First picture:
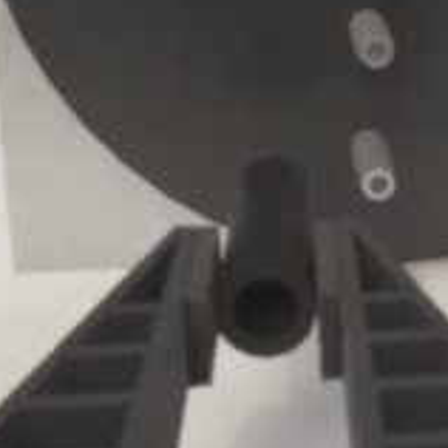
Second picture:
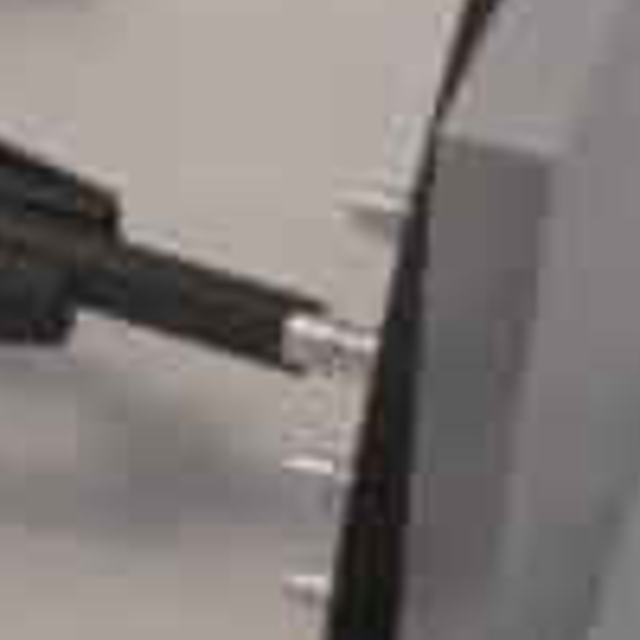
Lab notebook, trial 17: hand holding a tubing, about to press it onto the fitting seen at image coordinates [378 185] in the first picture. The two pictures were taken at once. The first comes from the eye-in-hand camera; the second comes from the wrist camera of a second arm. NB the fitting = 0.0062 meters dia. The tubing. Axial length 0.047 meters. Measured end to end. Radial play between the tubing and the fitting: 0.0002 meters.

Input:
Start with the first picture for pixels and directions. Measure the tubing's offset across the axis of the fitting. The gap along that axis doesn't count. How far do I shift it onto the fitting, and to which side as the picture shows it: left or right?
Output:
15.7 mm to the right
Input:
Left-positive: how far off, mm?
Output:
15.7 mm
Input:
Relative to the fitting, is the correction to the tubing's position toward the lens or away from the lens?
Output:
Away from the lens
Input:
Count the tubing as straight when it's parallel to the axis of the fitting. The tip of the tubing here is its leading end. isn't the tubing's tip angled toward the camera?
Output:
no
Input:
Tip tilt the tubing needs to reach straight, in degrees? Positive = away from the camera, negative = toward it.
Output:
-3°
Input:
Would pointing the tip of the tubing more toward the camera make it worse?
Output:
No
